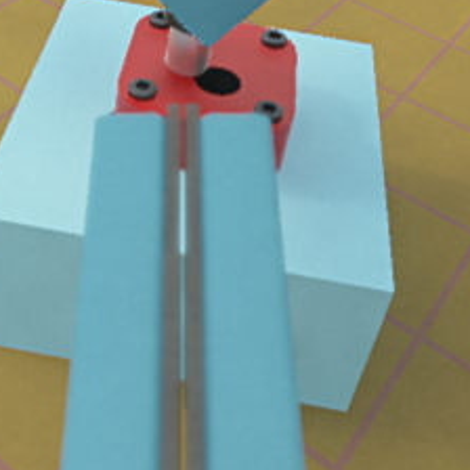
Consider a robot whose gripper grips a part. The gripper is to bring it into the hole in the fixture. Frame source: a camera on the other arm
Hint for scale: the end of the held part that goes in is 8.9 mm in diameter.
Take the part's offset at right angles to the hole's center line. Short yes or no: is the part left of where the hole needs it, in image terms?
Yes
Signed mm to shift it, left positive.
-7.0 mm
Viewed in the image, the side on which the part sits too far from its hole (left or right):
Left
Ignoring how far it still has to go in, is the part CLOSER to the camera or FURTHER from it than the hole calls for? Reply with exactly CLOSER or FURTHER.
FURTHER
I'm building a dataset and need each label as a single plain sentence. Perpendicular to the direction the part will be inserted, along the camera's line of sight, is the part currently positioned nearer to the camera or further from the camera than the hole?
It is positioned further from the camera.
